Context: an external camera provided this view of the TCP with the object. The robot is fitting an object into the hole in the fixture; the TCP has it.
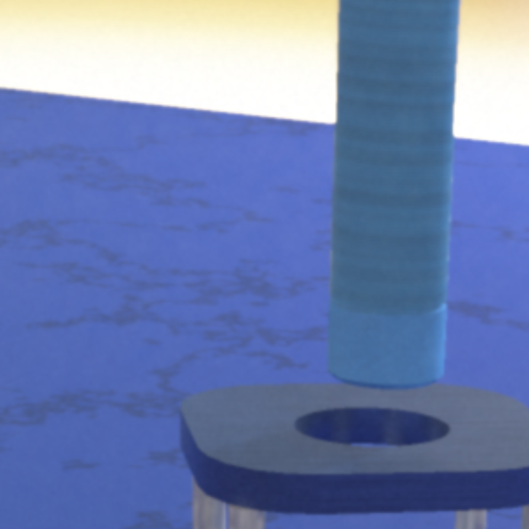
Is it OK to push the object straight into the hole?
Yes. It's lined up and straight, so guide it straight in.
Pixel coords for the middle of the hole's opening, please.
(372, 426)
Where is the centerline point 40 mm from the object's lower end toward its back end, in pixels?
(395, 100)
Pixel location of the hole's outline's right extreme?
(450, 429)
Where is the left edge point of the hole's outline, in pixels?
(293, 423)
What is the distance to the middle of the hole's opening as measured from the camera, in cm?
34.3 cm
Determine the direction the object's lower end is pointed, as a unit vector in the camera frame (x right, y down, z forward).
[-0.07, 0.95, 0.29]
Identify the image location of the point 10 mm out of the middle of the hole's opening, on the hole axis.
(374, 359)
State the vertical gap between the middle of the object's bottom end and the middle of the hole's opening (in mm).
7.6 mm
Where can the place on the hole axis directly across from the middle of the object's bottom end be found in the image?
(373, 376)
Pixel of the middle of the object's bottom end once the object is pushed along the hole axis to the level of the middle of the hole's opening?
(383, 427)
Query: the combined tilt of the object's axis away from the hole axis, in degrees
1°
